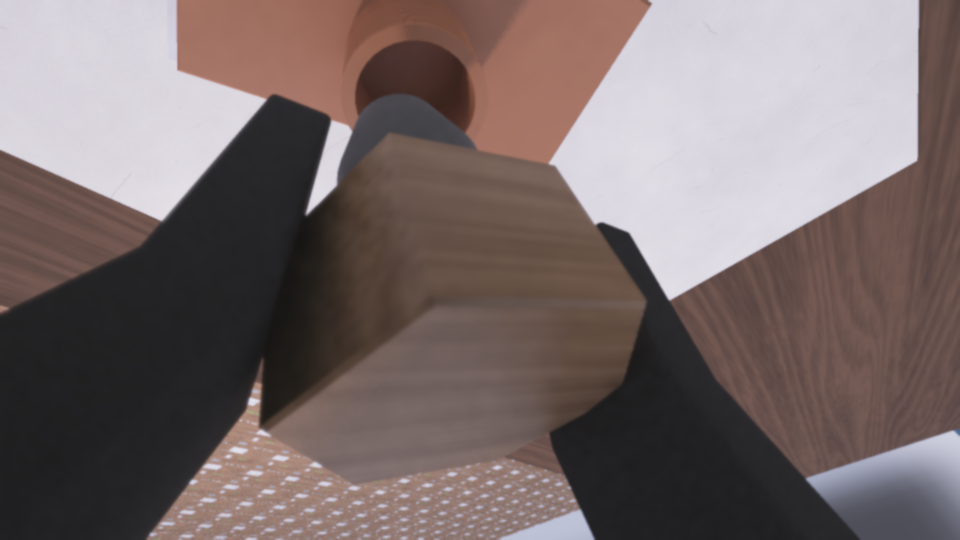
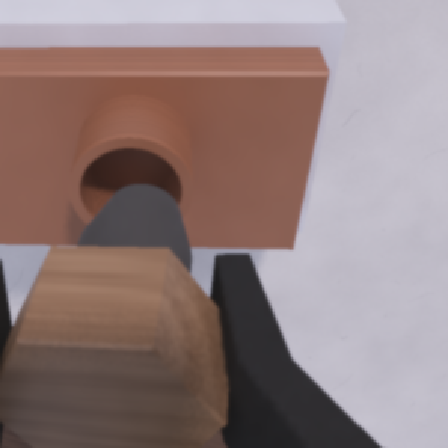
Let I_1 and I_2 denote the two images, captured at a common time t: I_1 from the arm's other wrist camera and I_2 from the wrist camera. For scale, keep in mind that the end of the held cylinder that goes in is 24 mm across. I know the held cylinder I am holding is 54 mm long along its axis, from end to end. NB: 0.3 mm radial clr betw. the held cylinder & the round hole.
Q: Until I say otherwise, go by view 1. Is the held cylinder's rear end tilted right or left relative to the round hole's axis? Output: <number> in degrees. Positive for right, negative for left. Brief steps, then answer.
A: Tip at x=399, y=137
50 mm back along its center line: x=466, y=373
If it were straight, that would be at x=422, y=375
The difference has a component of 44.8 px right
At about 9.18 px/mm, that's 44.8 / 9.18 = 4.9 mm
Its rear end leans asin(4.9 / 50) = 6° that way, so its tip points left
Answer: 6

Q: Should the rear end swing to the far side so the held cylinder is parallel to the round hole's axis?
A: no

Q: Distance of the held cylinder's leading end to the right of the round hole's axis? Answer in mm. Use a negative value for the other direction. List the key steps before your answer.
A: Tip at x=399, y=137, round hole at x=417, y=104
Gap along the axis ≈ 11.7 mm
Pushed straight in, it lands at x=397, y=108
Its miss has a component of 20.2 px left
Scale that way ≈ 4.9 px/mm
Offset = 20.2 / 4.9 = 4.1 mm
Answer: -4.1
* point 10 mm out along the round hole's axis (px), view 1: x=420, y=128
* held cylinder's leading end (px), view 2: x=143, y=214
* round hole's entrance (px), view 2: x=130, y=192
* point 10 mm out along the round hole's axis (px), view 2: x=128, y=217
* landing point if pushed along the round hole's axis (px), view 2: x=145, y=185

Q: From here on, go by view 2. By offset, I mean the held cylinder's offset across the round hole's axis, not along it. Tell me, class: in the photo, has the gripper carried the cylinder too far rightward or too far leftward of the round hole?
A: It has carried it too far rightward.

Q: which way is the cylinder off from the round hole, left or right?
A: right
